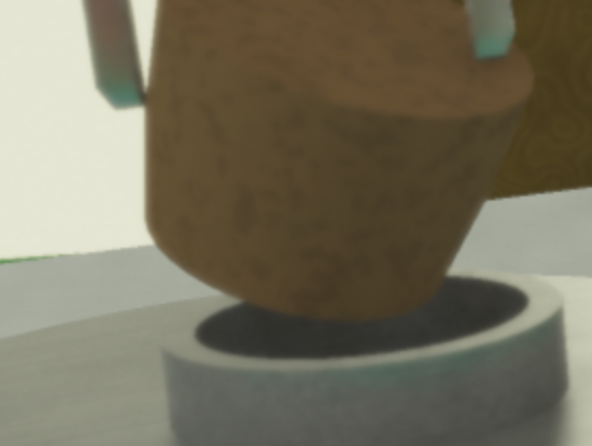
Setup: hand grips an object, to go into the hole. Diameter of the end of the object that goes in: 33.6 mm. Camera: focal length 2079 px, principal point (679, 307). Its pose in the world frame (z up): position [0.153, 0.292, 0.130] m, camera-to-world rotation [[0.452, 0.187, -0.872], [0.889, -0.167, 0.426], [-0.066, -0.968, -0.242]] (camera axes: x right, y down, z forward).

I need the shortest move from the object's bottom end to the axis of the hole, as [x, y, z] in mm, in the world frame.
[-3.3, 7.0, 0.0]

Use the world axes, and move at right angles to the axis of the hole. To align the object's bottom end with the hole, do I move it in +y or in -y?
+y

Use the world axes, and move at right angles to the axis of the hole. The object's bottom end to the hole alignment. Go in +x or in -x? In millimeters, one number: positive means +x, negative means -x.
-3.3

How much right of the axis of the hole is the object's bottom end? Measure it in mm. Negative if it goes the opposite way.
-5.8

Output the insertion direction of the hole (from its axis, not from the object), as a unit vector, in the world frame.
[0.00, 0.00, -1.00]

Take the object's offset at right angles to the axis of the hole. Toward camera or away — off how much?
5.1 mm toward the camera.

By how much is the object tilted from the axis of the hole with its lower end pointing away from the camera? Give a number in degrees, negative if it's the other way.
17

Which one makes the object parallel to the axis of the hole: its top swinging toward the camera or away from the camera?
Away
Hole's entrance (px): (363, 314)
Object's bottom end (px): (296, 241)
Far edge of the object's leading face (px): (303, 178)
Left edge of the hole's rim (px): (194, 332)
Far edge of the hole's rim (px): (357, 278)
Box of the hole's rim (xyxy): [195, 275, 529, 359]
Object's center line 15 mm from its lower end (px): (330, 105)
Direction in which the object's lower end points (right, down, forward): [-0.30, 0.85, 0.43]
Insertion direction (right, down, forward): [0.07, 0.97, 0.24]
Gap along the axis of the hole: 9.2 mm
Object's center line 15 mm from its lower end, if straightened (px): (278, 89)
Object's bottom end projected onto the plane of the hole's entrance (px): (306, 332)
